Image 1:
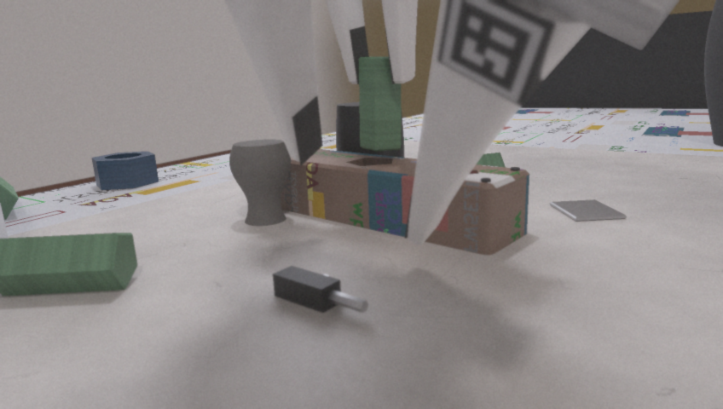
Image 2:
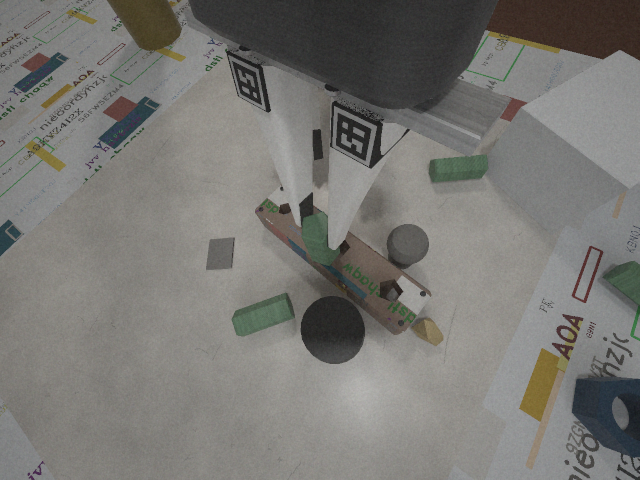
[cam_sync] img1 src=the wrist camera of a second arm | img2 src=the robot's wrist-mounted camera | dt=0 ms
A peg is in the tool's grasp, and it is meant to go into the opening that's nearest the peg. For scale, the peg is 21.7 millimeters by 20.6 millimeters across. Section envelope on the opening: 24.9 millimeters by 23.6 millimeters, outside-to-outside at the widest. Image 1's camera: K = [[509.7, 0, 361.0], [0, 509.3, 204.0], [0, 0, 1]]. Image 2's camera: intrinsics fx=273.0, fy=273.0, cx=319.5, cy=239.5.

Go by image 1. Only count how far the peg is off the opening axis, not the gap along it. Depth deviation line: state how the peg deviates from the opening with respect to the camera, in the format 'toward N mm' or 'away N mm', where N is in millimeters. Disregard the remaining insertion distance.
away 7.5 mm
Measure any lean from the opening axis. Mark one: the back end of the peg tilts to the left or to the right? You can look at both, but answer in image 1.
right
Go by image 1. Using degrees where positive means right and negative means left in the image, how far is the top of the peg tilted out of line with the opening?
2°
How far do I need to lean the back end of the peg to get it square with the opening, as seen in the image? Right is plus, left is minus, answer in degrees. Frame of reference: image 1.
-2°
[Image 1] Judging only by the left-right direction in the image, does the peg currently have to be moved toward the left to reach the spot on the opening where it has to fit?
Yes
